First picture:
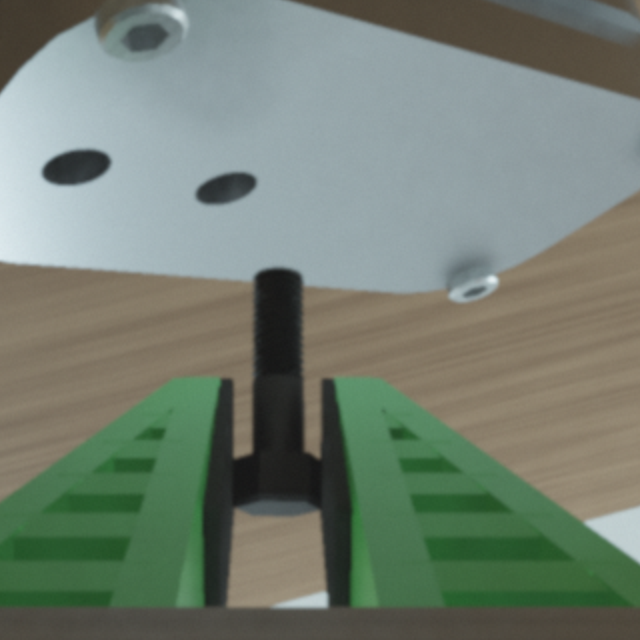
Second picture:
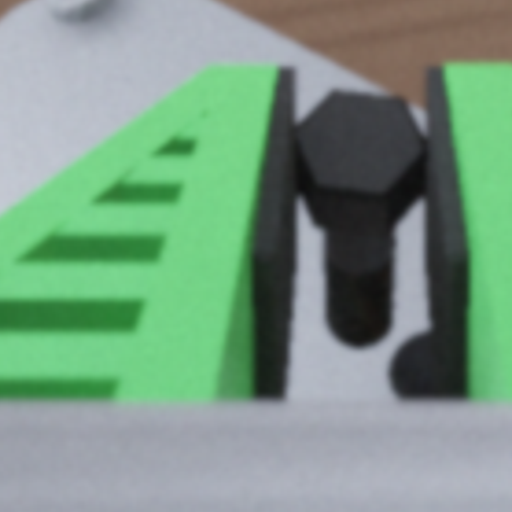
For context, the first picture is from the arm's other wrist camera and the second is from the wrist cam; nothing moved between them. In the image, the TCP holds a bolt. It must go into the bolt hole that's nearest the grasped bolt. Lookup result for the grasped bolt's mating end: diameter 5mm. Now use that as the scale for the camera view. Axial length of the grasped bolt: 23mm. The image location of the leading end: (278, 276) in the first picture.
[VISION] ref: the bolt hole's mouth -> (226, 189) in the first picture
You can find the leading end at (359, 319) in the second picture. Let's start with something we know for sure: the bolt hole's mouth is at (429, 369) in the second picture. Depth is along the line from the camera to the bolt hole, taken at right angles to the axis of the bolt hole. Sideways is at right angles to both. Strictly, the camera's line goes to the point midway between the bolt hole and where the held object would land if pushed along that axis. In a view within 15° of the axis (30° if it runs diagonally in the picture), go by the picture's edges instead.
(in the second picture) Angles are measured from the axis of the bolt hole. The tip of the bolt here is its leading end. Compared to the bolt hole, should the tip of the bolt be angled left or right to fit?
Right.
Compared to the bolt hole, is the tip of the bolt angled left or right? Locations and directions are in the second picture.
Left.
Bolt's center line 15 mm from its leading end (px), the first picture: (278, 427)
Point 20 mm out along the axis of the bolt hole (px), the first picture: (277, 371)
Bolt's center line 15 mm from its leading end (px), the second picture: (359, 207)
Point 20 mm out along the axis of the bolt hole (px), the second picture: (361, 243)
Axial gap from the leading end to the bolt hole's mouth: 10.9 mm
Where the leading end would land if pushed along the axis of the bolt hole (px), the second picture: (396, 383)
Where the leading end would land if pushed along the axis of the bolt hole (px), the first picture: (250, 179)
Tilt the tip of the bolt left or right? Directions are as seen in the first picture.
Left
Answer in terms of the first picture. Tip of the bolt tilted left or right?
Right
